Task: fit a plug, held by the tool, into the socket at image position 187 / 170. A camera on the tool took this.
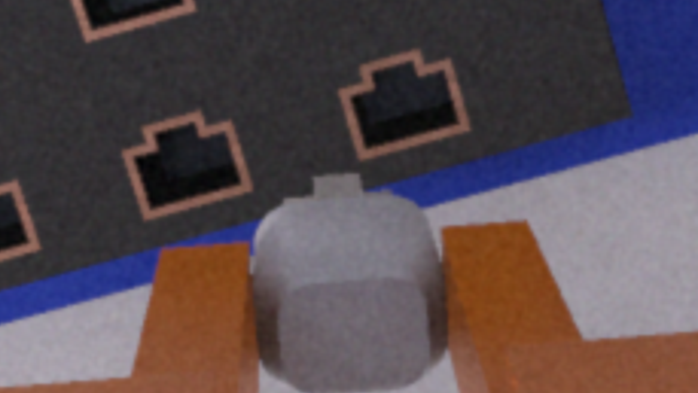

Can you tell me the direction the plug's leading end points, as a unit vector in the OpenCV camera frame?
[-0.06, -0.23, 0.97]
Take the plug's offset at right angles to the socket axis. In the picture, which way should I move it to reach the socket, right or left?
left
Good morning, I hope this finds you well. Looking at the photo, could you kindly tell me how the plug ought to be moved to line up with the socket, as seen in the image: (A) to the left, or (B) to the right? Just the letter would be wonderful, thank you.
A
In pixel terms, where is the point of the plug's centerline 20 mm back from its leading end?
(347, 281)
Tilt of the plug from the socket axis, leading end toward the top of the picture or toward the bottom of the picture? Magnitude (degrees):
up, 1°
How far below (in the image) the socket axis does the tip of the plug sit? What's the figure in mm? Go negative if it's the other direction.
-1.2
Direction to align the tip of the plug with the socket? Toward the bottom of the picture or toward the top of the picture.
down
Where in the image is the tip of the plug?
(339, 223)
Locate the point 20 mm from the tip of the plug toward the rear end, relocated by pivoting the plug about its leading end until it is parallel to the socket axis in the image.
(328, 278)
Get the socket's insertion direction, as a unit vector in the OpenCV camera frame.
[0.03, -0.21, 0.98]
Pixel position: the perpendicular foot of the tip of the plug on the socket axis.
(152, 231)
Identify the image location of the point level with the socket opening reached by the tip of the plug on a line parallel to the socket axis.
(352, 162)
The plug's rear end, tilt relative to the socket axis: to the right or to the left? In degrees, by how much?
right, 5°
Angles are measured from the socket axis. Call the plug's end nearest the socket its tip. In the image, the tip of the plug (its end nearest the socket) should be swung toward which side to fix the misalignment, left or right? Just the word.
right
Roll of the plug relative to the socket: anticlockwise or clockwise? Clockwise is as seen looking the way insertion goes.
clockwise
